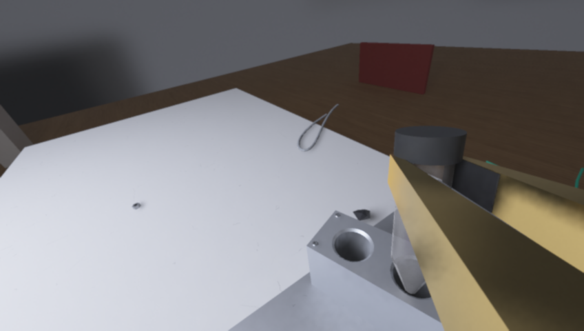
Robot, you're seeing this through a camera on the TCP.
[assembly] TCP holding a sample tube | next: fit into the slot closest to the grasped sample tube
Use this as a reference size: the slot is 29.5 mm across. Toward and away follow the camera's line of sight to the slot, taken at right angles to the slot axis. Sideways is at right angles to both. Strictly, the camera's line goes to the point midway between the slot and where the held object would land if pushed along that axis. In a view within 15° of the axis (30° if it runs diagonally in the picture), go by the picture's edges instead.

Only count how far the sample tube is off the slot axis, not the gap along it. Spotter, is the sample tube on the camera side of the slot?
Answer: Yes
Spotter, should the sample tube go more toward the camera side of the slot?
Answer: No
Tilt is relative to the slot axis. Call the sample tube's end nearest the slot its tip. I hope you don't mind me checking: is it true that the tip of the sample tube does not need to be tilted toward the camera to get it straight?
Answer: Yes
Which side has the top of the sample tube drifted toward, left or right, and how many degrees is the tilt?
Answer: Left, 6.7°
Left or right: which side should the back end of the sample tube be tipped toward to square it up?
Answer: Right
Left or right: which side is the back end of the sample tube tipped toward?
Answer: Left
